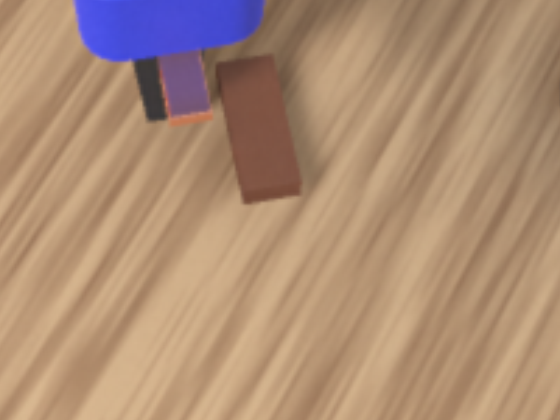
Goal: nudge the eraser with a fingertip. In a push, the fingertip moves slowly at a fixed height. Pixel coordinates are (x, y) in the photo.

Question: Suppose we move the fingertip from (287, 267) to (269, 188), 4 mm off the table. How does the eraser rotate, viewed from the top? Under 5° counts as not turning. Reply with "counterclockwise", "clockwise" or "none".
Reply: none
